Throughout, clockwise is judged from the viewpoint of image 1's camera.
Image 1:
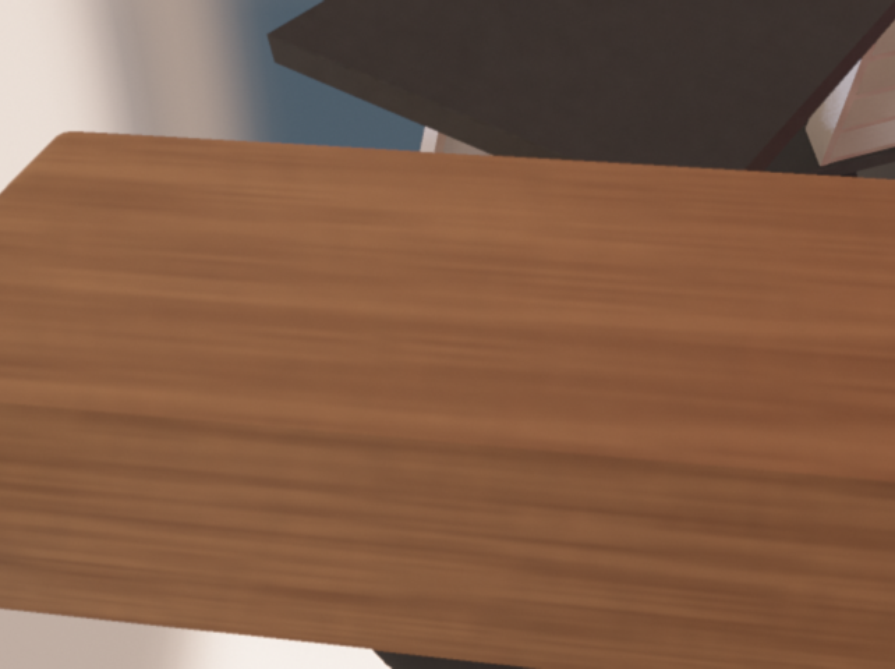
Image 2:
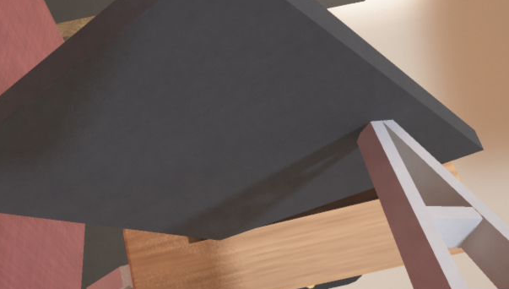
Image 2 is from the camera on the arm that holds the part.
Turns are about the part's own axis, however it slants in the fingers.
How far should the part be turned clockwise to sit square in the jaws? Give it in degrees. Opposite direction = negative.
-12.4

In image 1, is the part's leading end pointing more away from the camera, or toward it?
toward

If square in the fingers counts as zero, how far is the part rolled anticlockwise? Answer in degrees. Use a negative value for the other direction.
-12.4
